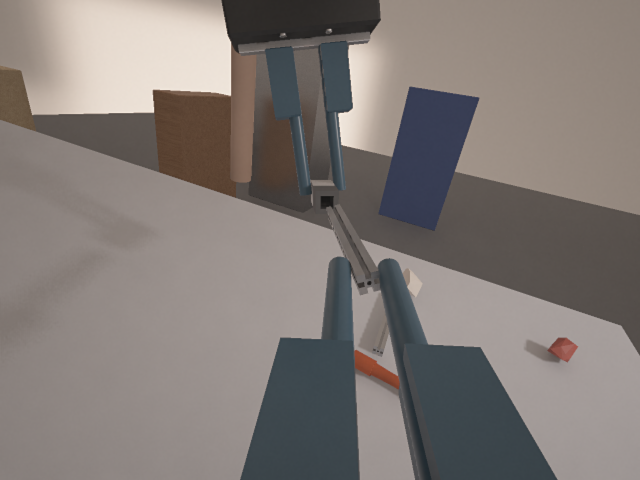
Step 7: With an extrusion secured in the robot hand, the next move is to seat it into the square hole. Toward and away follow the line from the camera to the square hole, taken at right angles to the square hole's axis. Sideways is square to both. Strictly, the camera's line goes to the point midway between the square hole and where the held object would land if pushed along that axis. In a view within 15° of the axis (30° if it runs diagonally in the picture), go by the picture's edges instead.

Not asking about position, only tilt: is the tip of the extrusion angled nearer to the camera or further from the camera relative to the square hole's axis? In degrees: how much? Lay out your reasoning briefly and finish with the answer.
Tip at (334, 212)
50 mm back along its center line: (347, 238)
If it were straight, that would be at (346, 236)
The difference has a component of 2.0 px further from the camera
At about 1.58 px/mm, that's 2.0 / 1.58 = 1.3 mm
Its rear end leans asin(1.3 / 50) = 1° that way, so its tip points nearer to the camera
Answer: 1 deg nearer

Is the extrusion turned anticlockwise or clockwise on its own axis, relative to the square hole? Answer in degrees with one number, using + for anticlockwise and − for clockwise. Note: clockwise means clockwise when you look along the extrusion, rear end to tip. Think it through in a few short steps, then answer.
Across its tip, its midline runs from (327, 213) to (340, 210)
Matched to the square hole, that would run from (327, 212) to (340, 212)
So it's rolled about 13° anticlockwise
Answer: 13

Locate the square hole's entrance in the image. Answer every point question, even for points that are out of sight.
(327, 202)

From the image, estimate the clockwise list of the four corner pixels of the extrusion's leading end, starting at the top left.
(325, 207), (339, 204), (342, 216), (328, 220)

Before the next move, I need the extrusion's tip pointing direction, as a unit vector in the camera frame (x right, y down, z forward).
[-0.12, -0.39, 0.91]

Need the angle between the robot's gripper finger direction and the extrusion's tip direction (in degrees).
10

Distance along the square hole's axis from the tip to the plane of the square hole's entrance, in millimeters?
Can't tell exactly from this far: roughly 15 to 41 mm. A closer look would help.

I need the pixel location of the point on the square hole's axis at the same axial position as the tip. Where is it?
(331, 210)

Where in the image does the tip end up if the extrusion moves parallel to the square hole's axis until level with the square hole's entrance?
(329, 203)
